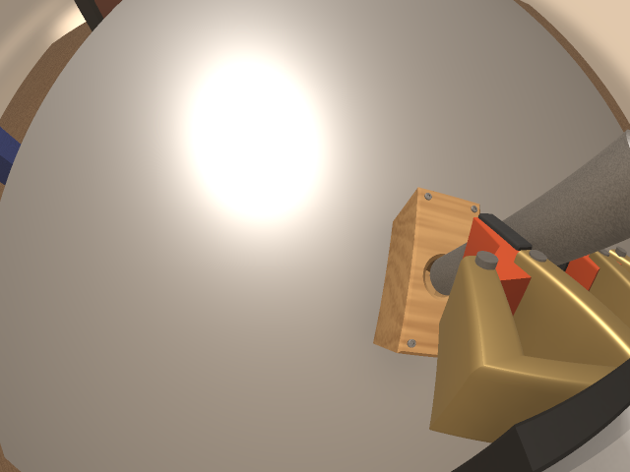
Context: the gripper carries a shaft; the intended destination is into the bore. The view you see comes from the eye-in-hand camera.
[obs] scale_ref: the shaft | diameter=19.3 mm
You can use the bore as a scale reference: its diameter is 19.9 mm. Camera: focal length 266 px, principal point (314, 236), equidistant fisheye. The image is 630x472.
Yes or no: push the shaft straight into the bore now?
Yes. It's lined up and straight, so slide it straight in.
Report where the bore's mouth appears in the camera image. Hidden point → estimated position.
(444, 277)
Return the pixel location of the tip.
(445, 276)
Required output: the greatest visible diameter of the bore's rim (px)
40
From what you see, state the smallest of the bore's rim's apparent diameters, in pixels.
34
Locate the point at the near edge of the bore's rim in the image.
(427, 283)
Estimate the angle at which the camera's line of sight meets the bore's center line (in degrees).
29
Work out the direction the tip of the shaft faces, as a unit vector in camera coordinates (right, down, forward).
[0.00, 0.30, 0.95]
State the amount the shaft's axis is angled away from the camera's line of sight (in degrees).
29
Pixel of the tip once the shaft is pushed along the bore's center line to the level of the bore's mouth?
(444, 276)
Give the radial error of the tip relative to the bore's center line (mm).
0
